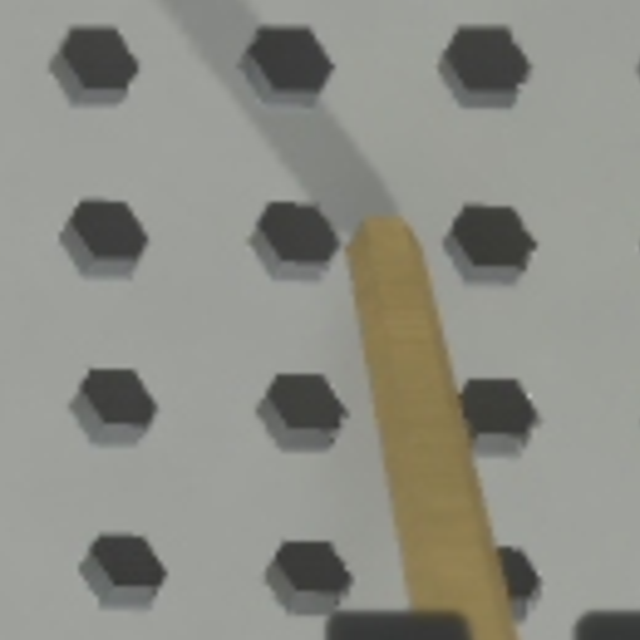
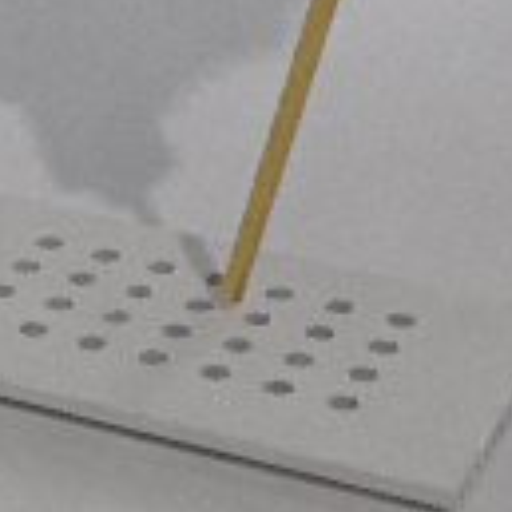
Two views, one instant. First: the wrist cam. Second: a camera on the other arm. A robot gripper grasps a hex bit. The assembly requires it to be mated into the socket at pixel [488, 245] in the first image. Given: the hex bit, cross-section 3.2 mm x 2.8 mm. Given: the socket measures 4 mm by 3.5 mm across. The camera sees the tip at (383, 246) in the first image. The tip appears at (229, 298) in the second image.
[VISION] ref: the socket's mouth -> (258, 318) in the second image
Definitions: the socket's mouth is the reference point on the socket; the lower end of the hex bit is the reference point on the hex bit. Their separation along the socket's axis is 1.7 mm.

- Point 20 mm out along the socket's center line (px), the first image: (427, 417)
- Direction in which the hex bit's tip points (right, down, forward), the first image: [0.00, -0.26, 0.97]
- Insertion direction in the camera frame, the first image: [0.20, -0.27, 0.94]
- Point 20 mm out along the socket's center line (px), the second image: (271, 176)
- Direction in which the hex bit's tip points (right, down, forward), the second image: [-0.17, 0.75, 0.64]
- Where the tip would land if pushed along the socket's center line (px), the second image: (228, 309)
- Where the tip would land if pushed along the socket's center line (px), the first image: (388, 233)
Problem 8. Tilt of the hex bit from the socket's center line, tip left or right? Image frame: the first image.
Left
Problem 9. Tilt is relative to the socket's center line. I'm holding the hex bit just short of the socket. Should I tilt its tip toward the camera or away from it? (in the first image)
Toward the camera.
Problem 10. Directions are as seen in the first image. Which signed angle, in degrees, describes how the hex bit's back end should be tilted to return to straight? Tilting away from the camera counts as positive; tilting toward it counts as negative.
+5°
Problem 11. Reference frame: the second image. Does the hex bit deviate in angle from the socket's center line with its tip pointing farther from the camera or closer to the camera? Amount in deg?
3 deg farther
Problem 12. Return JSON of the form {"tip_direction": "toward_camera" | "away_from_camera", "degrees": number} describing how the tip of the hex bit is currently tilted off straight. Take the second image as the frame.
{"tip_direction": "away_from_camera", "degrees": 3}
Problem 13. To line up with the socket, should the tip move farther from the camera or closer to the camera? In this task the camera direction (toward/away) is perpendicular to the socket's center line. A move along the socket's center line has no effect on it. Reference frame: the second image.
Closer
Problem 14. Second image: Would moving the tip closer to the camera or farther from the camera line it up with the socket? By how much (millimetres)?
1.8 mm closer
